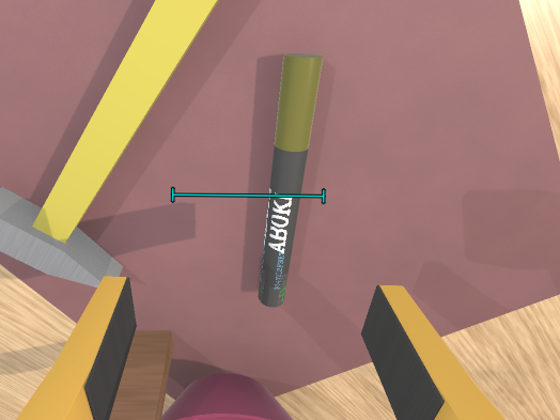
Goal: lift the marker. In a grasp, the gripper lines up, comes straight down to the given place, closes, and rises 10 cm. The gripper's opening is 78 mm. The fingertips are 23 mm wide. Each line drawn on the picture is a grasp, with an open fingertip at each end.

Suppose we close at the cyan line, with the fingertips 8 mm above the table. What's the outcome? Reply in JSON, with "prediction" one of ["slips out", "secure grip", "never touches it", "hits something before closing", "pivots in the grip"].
{"prediction": "secure grip"}
